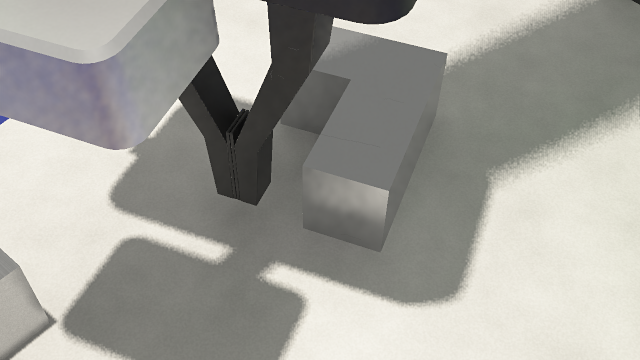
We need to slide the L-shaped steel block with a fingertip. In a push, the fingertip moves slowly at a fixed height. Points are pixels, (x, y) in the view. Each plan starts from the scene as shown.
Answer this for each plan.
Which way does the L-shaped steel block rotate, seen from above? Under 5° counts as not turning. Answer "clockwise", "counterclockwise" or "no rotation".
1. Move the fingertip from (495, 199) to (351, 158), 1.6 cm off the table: clockwise
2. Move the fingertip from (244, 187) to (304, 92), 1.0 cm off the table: clockwise
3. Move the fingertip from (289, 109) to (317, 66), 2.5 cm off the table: clockwise
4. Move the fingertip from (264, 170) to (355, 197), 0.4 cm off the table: counterclockwise
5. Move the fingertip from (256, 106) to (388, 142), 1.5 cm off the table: counterclockwise
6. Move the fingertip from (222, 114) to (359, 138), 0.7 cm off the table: no rotation
